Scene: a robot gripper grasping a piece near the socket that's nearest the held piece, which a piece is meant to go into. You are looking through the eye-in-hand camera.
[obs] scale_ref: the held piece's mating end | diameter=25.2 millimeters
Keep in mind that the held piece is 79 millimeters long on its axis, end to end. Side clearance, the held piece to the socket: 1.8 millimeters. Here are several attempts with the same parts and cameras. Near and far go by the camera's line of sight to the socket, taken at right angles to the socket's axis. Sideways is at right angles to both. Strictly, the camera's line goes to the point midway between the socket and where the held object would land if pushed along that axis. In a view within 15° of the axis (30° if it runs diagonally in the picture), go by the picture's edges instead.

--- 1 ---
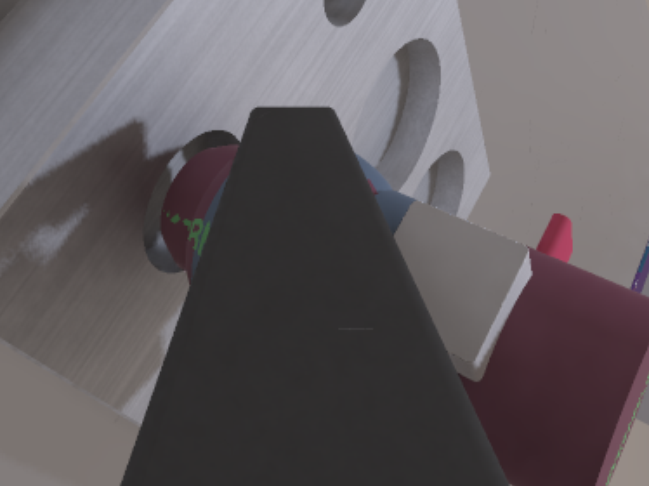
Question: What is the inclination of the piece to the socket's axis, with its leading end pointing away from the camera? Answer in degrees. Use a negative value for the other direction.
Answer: 0

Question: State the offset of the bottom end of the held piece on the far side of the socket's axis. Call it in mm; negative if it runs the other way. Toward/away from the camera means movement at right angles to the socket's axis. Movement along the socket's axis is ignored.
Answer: -0.2
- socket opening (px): [198, 201]
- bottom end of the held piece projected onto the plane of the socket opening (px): [198, 199]
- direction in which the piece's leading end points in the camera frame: [-0.79, -0.29, 0.54]

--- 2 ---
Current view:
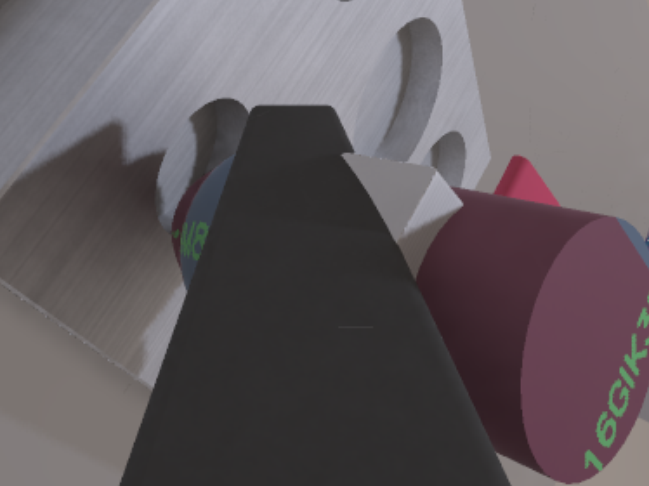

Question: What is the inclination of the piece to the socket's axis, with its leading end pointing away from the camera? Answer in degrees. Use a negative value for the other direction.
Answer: 21

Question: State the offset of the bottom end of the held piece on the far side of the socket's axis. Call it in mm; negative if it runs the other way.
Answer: 5.5
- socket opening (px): [207, 168]
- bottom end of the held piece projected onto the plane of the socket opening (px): [201, 217]
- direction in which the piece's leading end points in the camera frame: [-0.63, -0.04, 0.77]

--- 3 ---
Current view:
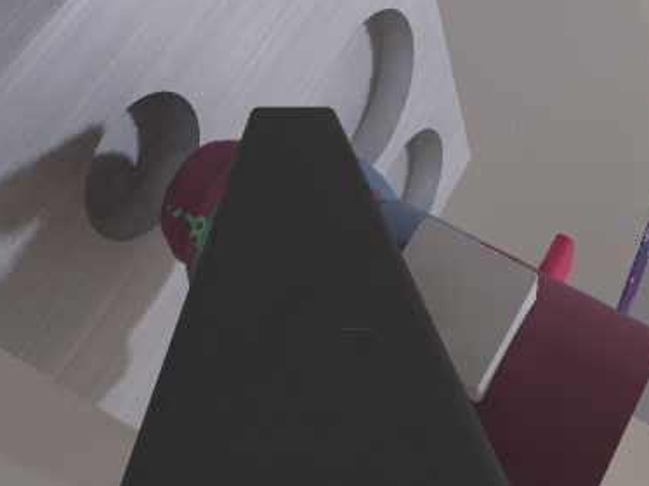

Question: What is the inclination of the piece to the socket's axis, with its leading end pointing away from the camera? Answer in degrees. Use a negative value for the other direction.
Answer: -3

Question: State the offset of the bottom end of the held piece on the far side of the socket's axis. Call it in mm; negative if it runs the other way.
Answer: 10.2
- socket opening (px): [146, 167]
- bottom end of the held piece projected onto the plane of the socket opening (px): [176, 180]
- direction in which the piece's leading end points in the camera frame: [-0.79, -0.37, 0.50]

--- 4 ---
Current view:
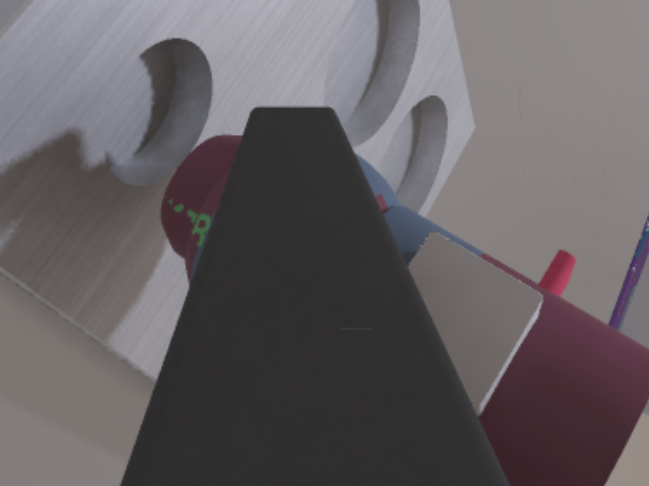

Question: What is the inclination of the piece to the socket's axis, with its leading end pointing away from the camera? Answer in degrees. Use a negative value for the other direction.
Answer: -6

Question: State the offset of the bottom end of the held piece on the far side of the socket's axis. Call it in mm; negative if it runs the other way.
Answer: 8.1
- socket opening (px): [161, 112]
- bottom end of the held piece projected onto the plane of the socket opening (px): [164, 167]
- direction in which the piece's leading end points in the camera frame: [-0.78, -0.43, 0.46]

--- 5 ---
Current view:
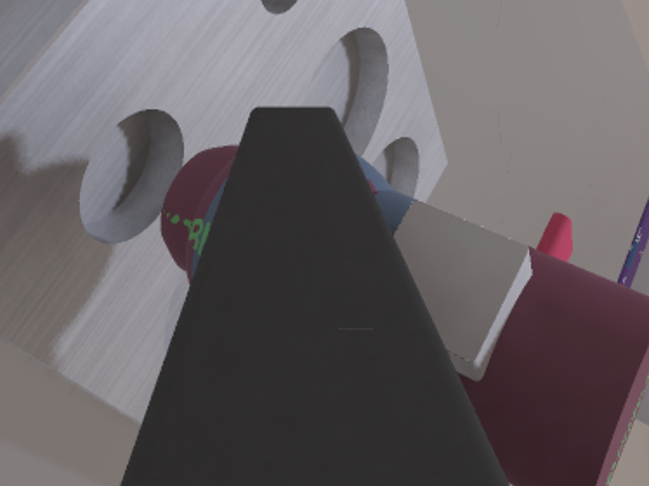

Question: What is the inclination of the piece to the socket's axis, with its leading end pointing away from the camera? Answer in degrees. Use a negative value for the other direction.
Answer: 0

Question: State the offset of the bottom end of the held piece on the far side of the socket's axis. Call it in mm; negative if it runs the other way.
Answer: -1.4
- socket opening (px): [135, 176]
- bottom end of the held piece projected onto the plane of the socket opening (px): [134, 167]
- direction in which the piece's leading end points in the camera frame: [-0.79, -0.29, 0.54]

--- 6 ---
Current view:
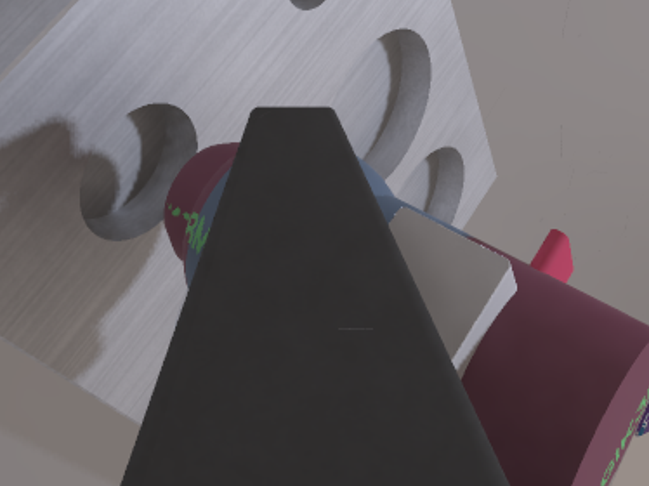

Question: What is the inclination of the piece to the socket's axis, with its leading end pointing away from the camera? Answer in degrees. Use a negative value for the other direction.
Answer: 0

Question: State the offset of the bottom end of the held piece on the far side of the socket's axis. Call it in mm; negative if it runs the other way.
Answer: 5.8
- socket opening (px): [142, 172]
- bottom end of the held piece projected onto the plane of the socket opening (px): [166, 170]
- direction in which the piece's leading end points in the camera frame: [-0.73, -0.32, 0.60]

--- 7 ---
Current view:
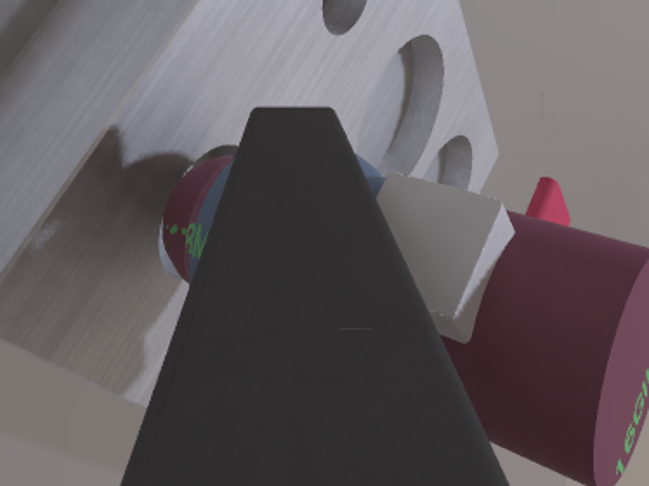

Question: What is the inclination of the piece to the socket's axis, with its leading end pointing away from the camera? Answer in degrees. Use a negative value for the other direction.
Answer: 7

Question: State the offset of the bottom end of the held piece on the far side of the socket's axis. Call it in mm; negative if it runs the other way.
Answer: -7.5
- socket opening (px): [209, 212]
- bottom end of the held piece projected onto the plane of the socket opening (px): [188, 207]
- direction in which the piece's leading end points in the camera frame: [-0.77, -0.15, 0.62]

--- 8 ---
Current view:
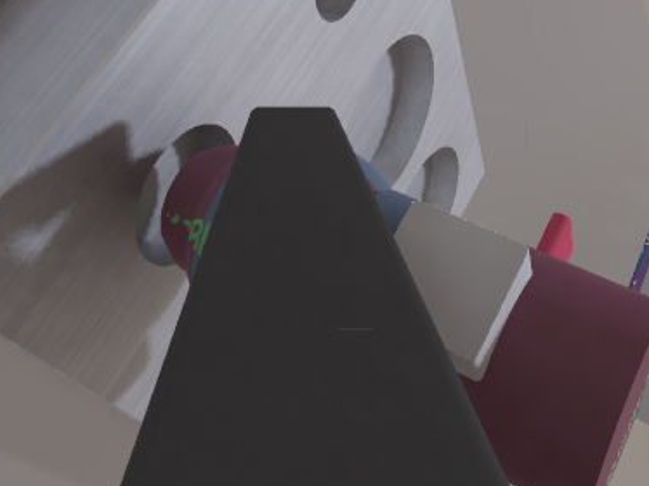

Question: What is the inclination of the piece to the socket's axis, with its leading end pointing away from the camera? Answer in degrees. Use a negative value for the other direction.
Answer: 0

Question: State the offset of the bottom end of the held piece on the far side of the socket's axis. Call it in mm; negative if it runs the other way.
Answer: 0.0
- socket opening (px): [189, 195]
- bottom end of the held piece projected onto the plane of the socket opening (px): [189, 195]
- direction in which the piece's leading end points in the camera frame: [-0.79, -0.29, 0.54]
